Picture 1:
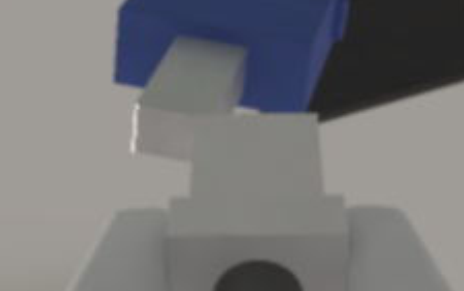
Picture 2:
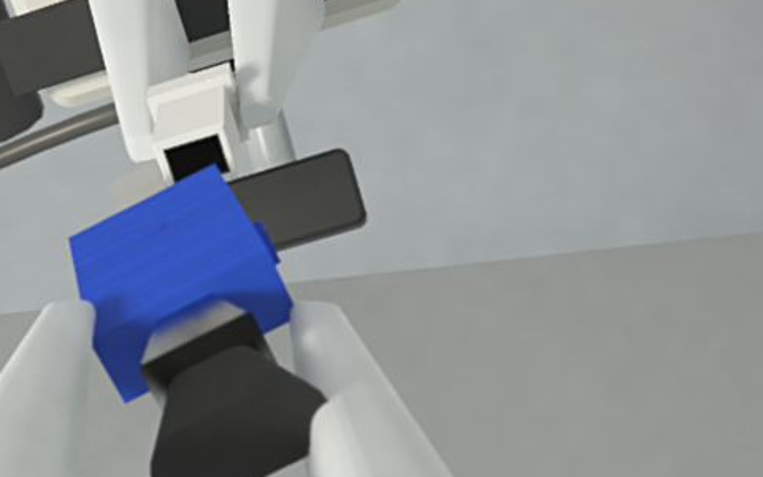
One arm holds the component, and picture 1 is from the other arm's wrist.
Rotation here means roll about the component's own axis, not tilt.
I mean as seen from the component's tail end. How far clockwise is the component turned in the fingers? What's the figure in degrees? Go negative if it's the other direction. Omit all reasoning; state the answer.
-25
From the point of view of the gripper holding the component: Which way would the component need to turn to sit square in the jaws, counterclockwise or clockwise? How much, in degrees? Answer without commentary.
25° clockwise
